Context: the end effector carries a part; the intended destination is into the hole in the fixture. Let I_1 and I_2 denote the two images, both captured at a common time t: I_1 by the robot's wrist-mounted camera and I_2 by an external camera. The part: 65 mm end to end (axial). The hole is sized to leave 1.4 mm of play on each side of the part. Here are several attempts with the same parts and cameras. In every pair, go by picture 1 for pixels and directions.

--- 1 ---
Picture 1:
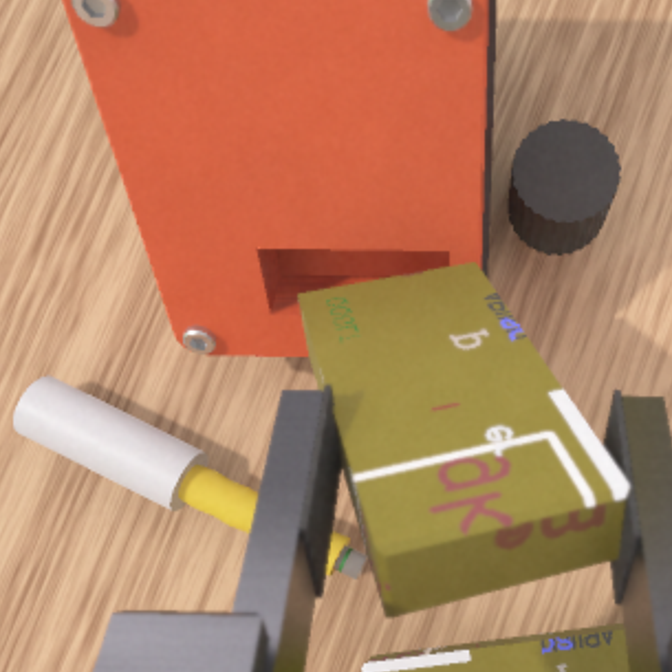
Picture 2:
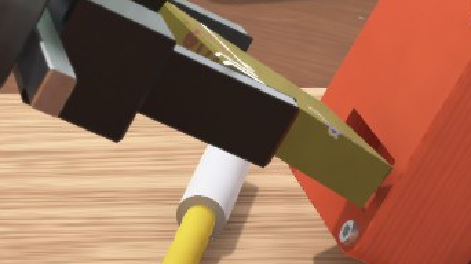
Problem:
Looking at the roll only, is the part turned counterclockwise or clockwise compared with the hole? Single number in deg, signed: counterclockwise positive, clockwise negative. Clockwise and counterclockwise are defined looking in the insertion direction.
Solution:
+1

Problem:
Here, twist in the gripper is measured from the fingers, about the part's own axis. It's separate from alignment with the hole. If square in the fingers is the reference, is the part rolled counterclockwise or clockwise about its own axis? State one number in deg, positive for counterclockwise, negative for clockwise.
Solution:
+3

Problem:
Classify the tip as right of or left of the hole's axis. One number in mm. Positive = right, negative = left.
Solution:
+6.7
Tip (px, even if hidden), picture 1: (390, 307)
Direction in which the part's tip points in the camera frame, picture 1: [-0.28, -0.60, 0.75]
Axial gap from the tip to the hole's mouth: 7.3 mm

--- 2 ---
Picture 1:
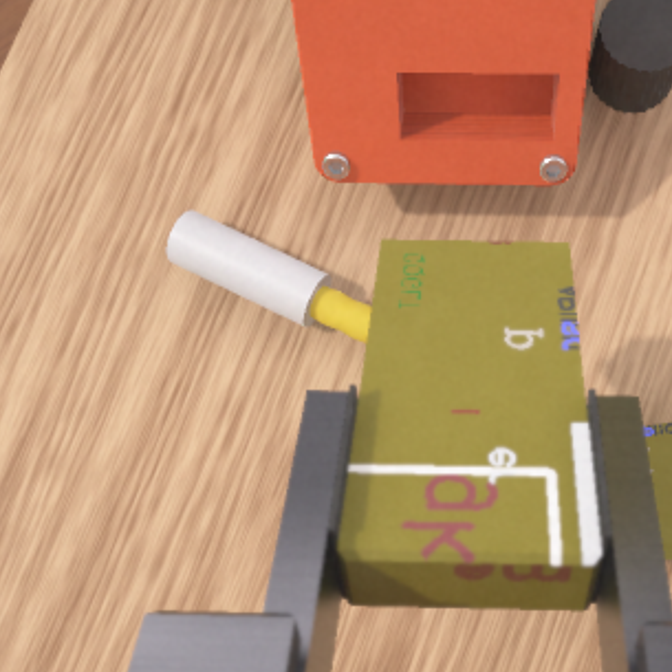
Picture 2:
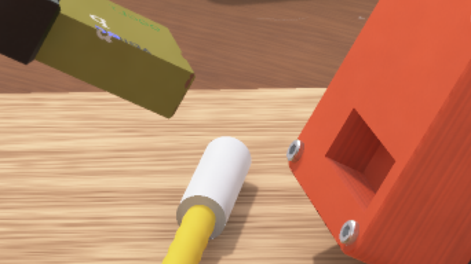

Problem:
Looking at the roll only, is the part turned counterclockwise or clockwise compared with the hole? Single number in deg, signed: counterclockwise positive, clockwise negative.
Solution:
0

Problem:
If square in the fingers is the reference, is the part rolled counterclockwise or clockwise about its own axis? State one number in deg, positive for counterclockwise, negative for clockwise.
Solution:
0

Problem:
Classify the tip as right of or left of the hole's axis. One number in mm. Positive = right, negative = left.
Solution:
0.0
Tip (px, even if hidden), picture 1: (474, 267)
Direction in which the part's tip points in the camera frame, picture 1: [0.02, -0.75, 0.66]
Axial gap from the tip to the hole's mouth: 57.2 mm
